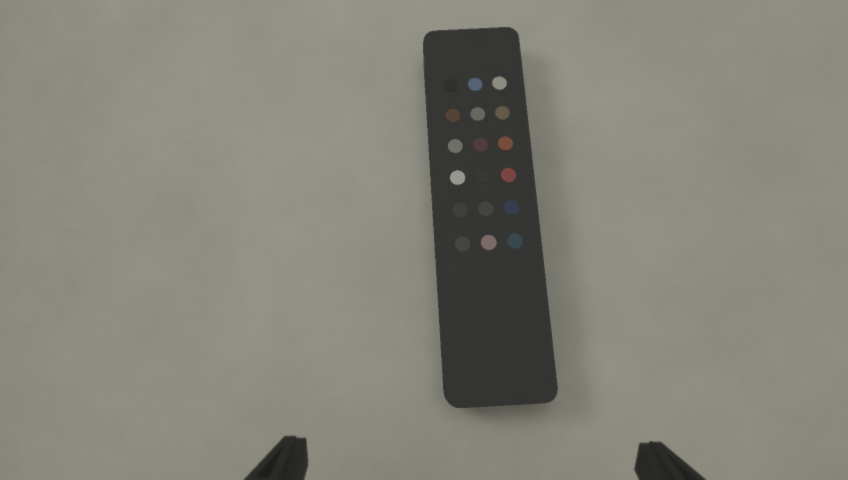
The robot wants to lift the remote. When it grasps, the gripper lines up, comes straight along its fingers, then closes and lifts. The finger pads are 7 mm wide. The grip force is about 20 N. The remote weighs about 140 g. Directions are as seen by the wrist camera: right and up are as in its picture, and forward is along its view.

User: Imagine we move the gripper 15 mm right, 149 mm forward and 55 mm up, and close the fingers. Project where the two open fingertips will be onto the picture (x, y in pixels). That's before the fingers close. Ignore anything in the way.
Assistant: (405, 215) and (544, 217)

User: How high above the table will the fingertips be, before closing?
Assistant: 7 mm

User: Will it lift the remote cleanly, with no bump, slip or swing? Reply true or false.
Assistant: true
